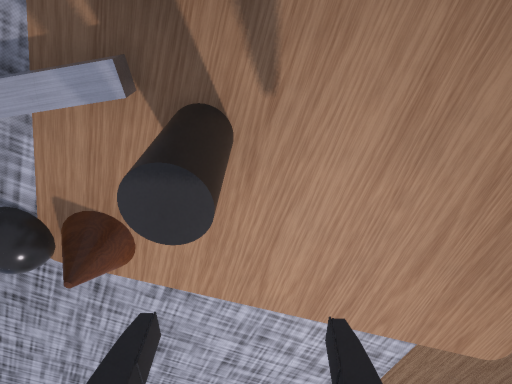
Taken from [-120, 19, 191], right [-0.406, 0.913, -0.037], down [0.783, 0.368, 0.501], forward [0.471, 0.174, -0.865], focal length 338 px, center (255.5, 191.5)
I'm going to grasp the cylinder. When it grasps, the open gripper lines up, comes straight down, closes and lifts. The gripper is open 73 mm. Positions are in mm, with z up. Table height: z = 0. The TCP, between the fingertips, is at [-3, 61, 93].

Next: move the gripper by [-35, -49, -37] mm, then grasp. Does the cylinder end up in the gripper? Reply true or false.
true
